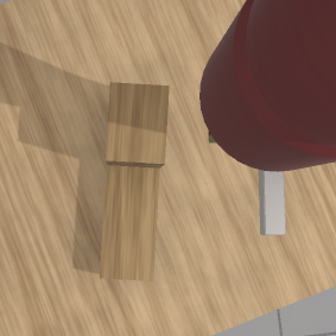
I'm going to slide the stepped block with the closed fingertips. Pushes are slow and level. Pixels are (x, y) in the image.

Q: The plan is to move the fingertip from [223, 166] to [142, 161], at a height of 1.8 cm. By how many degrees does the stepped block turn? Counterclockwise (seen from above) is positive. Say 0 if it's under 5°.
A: 0
